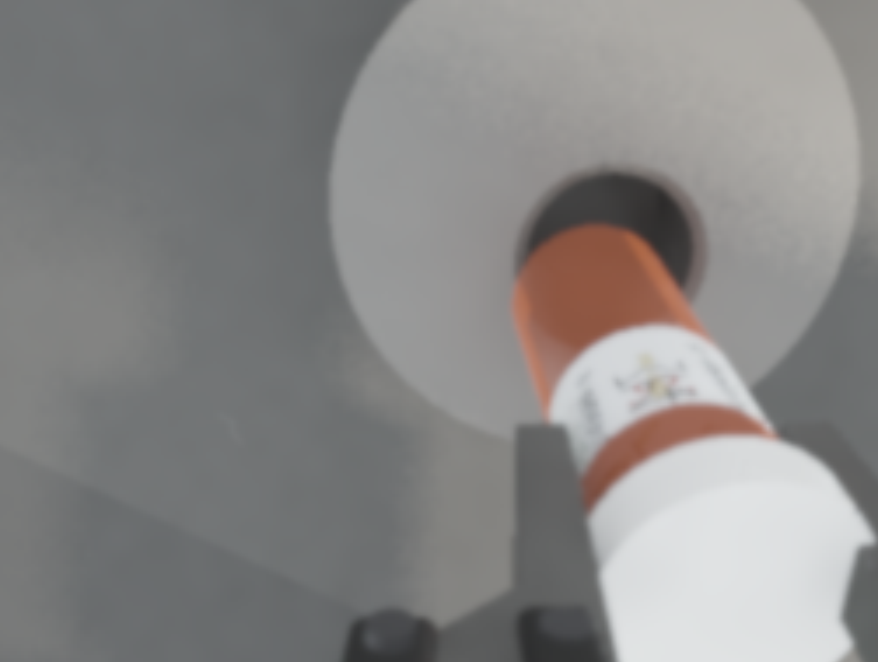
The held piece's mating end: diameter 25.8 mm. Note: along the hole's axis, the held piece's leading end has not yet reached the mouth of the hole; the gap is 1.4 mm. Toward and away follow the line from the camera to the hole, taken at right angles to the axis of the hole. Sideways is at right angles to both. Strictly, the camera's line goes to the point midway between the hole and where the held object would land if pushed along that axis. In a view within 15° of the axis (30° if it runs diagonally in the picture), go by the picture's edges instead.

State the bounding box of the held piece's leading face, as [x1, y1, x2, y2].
[519, 232, 655, 360]
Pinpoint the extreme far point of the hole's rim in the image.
(639, 334)
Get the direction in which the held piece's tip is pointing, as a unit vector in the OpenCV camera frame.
[-0.09, -0.54, 0.83]
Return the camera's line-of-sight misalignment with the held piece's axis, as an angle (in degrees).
25.8 deg
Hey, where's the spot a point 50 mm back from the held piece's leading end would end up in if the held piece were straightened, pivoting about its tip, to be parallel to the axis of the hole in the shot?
(632, 427)
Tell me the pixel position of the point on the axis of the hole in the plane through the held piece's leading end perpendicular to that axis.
(612, 264)
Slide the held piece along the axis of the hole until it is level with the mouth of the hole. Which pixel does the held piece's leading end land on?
(586, 295)
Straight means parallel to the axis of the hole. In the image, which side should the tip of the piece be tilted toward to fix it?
Right
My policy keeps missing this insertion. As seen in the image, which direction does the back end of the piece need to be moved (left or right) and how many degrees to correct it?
Left, 2.5 degrees
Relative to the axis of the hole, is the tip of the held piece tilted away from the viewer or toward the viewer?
toward
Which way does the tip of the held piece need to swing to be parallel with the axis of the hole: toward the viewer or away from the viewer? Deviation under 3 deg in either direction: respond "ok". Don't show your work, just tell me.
away
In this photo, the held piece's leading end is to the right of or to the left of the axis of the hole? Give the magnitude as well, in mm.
left, 5.8 mm
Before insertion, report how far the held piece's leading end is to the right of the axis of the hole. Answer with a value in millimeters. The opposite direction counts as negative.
-5.8
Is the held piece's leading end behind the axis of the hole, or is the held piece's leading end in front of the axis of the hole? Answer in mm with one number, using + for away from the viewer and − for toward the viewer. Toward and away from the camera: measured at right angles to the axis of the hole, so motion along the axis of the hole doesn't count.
+3.9
